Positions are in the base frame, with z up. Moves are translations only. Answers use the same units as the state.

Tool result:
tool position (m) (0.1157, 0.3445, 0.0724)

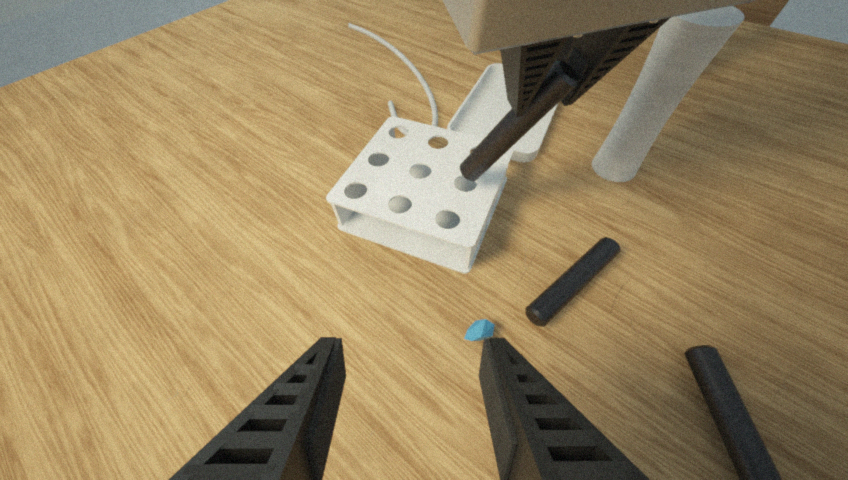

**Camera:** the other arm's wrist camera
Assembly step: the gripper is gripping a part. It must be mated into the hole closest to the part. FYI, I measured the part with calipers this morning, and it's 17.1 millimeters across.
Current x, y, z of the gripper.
(0.1157, 0.3445, 0.0724)

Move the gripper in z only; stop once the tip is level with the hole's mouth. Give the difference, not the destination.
(0.0000, 0.0000, -0.0144)

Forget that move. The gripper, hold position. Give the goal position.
(0.1157, 0.3445, 0.0724)
